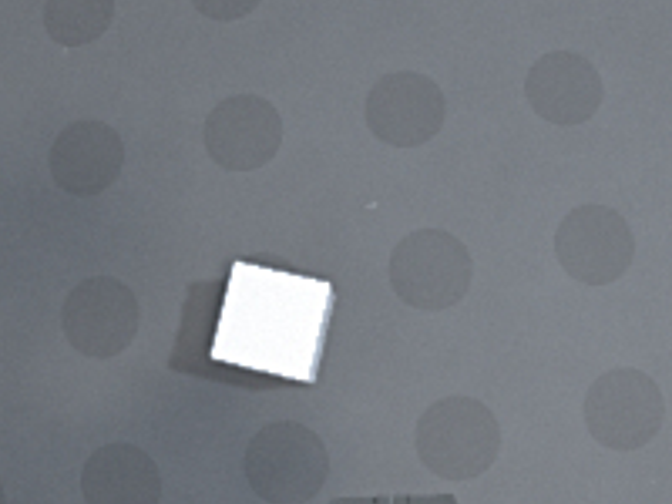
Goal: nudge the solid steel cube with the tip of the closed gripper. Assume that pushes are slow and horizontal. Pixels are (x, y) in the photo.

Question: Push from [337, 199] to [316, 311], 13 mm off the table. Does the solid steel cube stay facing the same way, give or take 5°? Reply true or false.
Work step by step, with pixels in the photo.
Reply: In the photo, it goes mostly down.
The center of mass is at [275, 325].
The push's line passes right of the center of mass.
Pushing down, right of the center of mass, turns it clockwise.
Answer: false
